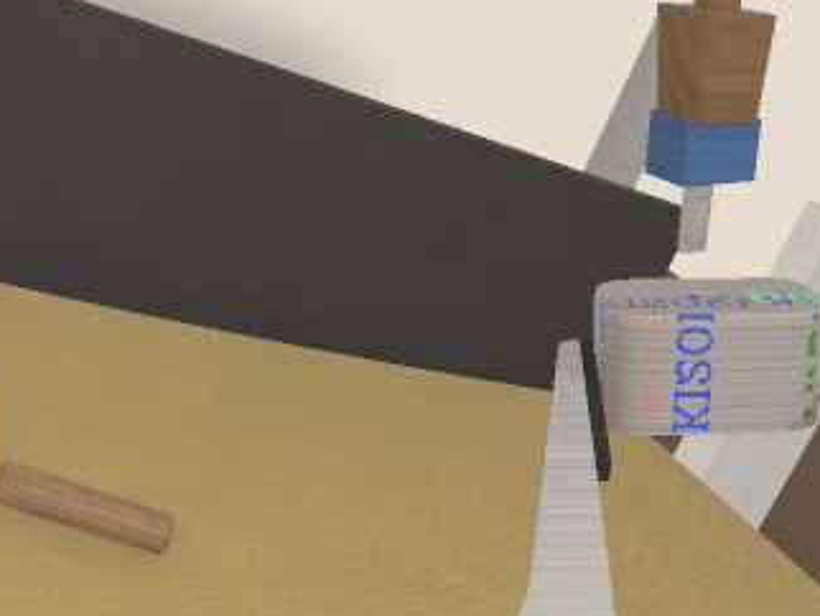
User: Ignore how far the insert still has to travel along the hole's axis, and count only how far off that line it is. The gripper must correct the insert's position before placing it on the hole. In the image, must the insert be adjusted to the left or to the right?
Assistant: To the right
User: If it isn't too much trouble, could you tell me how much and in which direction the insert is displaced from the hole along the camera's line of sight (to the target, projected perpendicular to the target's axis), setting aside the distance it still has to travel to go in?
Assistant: 27.4 mm away from the camera
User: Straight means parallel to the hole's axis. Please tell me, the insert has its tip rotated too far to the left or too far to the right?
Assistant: Too far to the left.
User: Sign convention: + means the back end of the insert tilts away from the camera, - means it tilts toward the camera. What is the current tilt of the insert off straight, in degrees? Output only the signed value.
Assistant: -4.4
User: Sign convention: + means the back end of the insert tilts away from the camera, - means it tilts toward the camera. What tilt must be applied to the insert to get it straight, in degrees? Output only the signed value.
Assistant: +4.4
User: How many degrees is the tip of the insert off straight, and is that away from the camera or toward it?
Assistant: 4.4°, away from the camera
